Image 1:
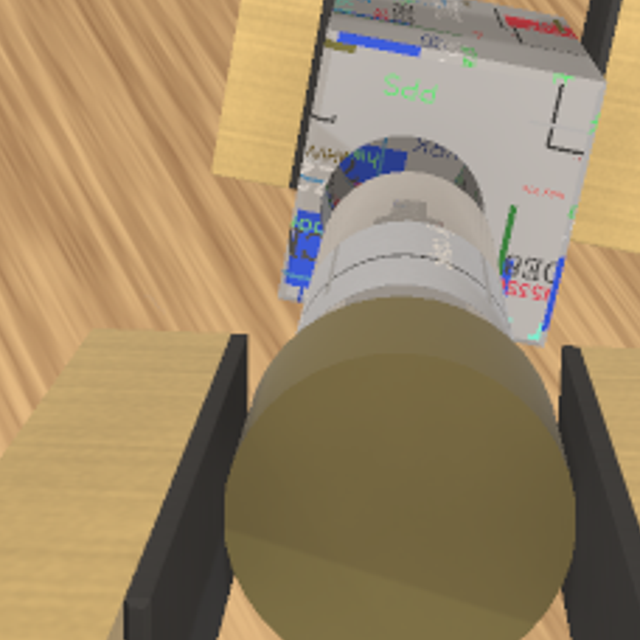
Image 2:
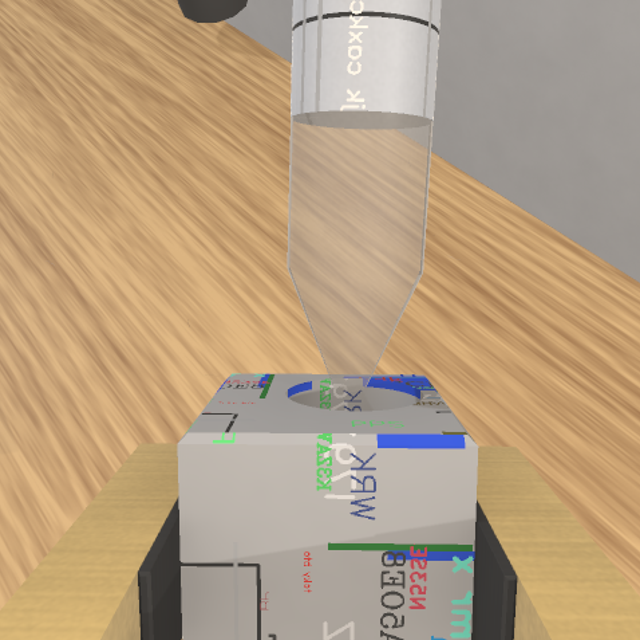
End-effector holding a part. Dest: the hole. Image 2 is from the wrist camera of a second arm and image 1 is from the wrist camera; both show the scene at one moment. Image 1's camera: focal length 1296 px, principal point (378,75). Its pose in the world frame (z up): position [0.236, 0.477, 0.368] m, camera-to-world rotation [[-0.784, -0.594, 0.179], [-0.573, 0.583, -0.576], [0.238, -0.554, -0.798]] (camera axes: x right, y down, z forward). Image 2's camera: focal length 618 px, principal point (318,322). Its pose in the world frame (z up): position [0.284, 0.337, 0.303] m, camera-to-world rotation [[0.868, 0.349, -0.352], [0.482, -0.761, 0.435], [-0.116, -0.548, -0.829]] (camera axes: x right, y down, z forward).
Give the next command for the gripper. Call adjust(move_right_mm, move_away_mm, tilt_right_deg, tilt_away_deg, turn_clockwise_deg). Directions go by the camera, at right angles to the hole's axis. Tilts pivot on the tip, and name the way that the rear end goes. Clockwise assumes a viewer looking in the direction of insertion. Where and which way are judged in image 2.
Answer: adjust(0.9, 0.6, -2, 4, 0)
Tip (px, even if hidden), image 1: (408,215)
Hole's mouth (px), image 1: (402,214)
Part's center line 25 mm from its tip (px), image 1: (407,267)
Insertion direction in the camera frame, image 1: [0.01, -0.23, 0.97]
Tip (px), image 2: (349,386)
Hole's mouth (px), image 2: (354,392)
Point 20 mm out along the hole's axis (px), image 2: (355,278)
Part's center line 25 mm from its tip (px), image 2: (355,242)
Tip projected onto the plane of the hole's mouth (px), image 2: (349,393)
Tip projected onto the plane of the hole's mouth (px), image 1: (408,212)
